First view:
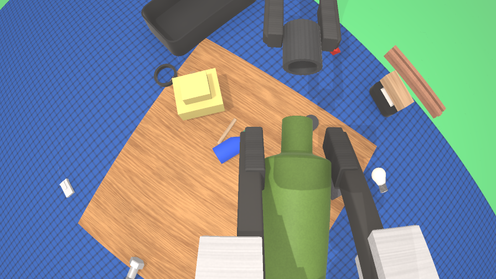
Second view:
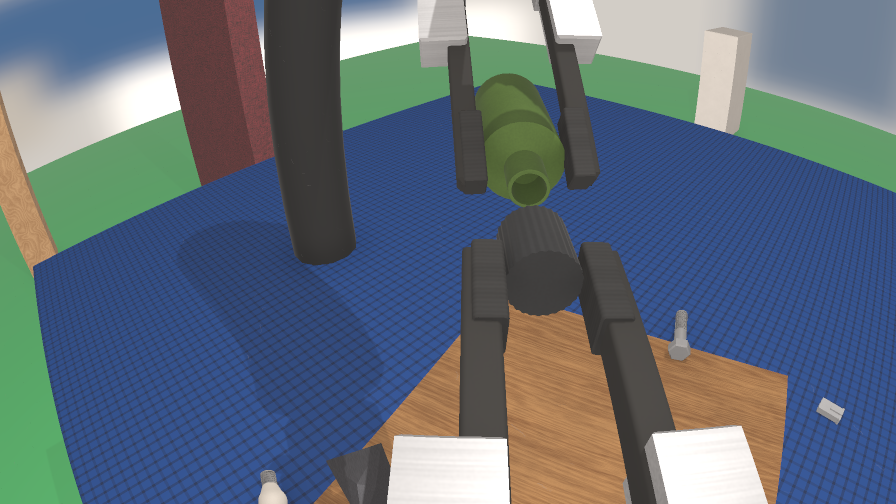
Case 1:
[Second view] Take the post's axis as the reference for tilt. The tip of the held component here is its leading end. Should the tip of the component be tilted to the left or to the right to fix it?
The tip should be tilted to the right.

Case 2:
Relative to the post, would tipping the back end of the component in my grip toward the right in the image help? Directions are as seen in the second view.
No

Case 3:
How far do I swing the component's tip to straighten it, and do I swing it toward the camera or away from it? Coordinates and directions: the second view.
3°, toward the camera

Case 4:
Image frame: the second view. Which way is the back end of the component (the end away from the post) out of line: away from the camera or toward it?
Toward it

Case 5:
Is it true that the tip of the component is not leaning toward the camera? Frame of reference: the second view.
Yes

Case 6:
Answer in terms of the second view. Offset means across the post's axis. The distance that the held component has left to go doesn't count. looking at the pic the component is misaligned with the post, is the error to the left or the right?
to the left

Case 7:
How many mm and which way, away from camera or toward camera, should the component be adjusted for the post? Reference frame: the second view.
0.8 mm away from the camera.
